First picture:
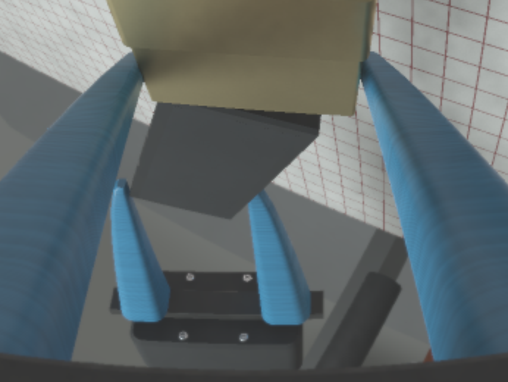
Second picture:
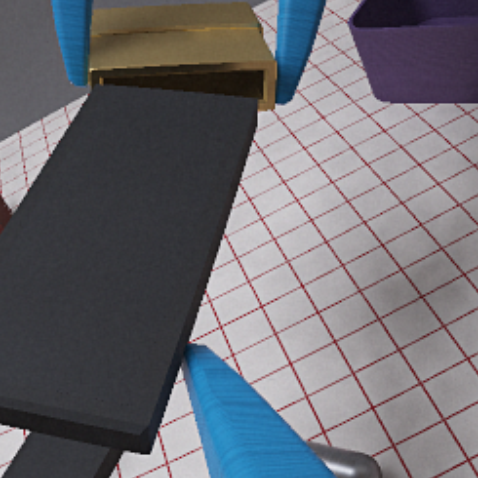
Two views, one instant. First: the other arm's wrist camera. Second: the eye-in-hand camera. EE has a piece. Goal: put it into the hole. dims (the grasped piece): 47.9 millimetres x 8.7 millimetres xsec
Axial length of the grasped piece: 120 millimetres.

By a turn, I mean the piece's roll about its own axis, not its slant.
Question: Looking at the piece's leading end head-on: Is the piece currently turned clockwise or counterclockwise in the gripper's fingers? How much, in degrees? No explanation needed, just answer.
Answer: 8.0° clockwise
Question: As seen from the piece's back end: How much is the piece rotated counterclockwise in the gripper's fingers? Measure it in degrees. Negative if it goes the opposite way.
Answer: 8.0
